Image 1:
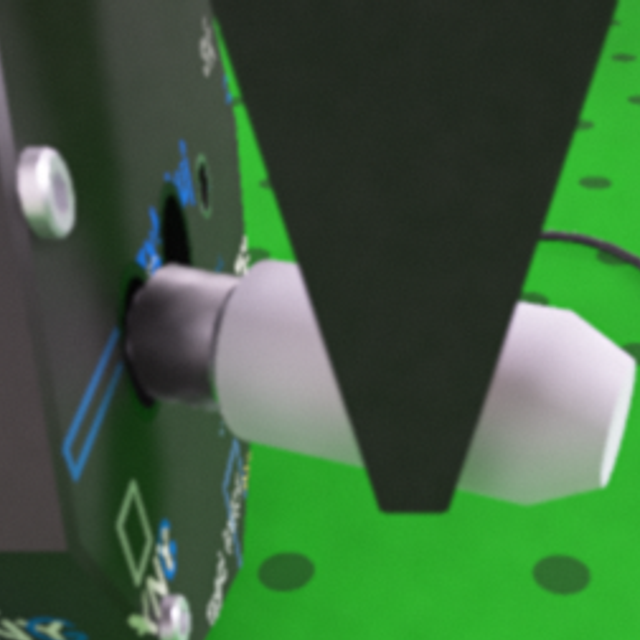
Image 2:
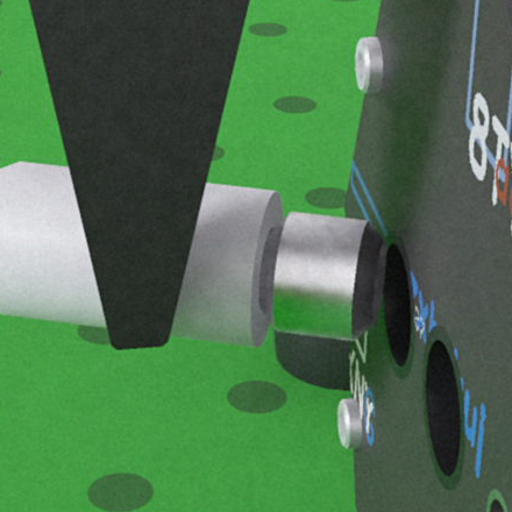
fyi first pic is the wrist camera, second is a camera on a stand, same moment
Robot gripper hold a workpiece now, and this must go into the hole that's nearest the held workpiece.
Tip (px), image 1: x=153, y=330
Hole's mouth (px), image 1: x=142, y=343
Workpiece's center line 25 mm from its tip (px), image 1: x=352, y=371
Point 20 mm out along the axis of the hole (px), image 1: x=312, y=341
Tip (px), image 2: x=379, y=283
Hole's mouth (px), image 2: x=397, y=304
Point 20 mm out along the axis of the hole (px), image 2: x=235, y=315
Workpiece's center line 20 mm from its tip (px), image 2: x=220, y=263
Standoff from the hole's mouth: 2.0 mm
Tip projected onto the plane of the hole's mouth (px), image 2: x=395, y=282
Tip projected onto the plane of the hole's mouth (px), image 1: x=135, y=331
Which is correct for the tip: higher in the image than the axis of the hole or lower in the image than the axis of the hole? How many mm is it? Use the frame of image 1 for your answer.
1.4 mm higher
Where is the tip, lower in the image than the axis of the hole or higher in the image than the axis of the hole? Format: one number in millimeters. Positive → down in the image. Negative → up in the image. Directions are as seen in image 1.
-1.4
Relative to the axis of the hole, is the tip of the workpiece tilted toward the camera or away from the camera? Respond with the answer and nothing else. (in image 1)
Away
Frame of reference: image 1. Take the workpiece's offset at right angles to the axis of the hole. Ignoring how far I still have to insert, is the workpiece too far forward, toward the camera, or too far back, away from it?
It's too far forward.
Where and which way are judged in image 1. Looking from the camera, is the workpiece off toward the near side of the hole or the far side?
Near side
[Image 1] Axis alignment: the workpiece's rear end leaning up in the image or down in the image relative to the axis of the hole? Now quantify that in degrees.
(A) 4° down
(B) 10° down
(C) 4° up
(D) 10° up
B
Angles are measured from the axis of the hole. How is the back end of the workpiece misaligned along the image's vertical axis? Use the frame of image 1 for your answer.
Tilted down
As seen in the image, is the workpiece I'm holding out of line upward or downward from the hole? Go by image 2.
upward
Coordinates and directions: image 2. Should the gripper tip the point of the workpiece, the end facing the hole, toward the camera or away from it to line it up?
Away from it
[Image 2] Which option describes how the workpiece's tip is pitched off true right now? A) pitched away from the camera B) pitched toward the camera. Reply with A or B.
B
